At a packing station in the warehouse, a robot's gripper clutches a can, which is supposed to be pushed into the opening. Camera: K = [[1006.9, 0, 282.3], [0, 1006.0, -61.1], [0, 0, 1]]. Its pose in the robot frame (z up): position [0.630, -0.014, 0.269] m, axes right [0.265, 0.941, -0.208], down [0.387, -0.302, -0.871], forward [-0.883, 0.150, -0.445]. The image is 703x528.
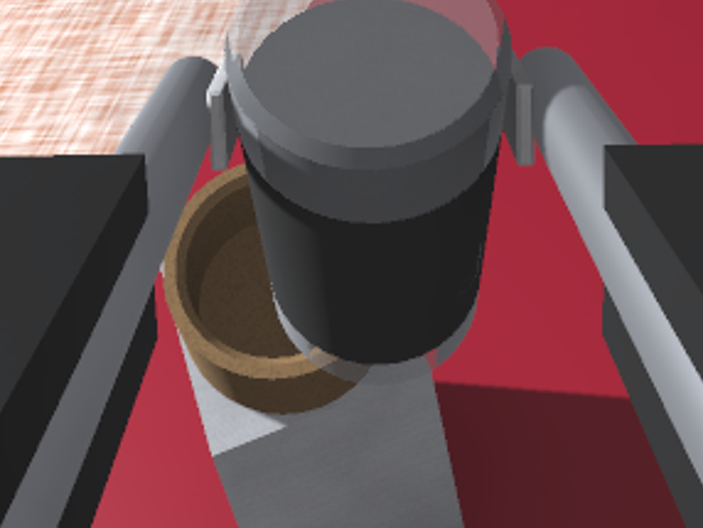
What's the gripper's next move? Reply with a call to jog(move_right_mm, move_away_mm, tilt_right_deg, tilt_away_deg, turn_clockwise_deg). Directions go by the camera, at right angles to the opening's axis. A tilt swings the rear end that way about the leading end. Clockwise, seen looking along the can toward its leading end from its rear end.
jog(-20.3, 20.5, 0, -2, 0)

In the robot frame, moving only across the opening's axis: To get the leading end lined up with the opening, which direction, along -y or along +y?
-y

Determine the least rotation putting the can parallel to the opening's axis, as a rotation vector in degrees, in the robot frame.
[1, 2, 0]

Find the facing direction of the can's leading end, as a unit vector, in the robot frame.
[-0.36, -0.02, -0.93]

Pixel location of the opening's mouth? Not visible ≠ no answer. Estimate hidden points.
(275, 260)

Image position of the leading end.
(374, 284)

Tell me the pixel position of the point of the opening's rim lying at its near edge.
(285, 354)

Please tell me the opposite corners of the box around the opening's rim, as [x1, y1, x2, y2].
[184, 175, 367, 355]

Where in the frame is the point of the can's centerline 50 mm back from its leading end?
(370, 152)

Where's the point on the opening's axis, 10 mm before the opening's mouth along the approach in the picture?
(271, 242)

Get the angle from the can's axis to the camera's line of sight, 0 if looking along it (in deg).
24°

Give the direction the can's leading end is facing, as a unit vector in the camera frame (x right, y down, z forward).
[0.08, 0.68, 0.73]

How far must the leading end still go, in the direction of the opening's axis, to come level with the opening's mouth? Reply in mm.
30 mm

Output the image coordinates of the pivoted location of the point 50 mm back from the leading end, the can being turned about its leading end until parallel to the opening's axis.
(369, 164)

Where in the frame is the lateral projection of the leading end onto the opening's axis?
(262, 203)

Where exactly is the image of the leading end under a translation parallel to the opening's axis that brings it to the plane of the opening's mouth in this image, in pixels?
(376, 336)
